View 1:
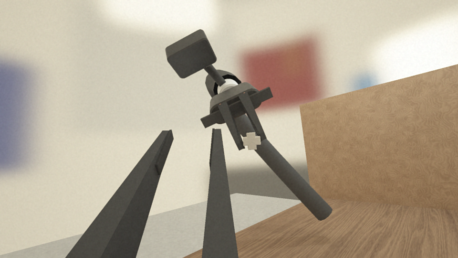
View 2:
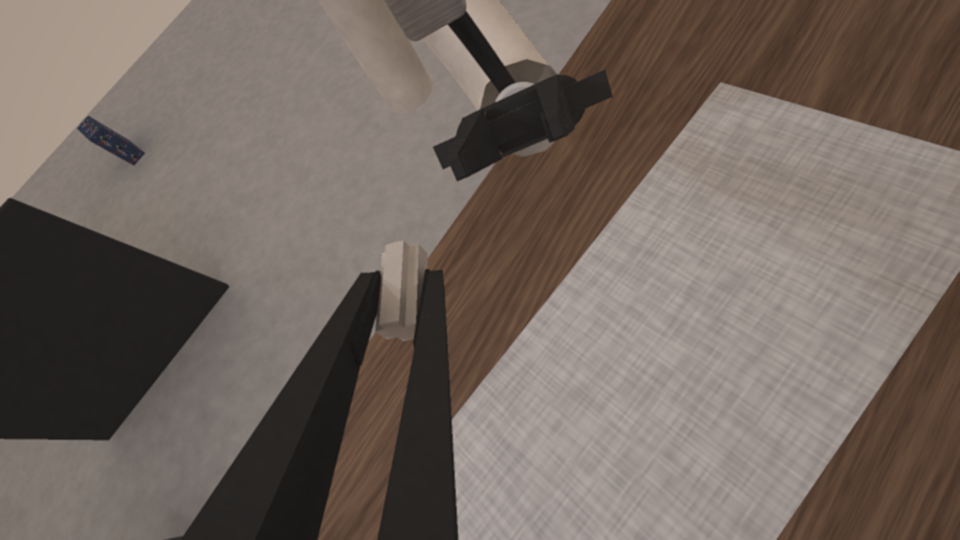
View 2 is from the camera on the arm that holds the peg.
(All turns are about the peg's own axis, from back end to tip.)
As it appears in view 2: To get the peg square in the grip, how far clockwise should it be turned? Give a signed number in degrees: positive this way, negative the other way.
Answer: 19
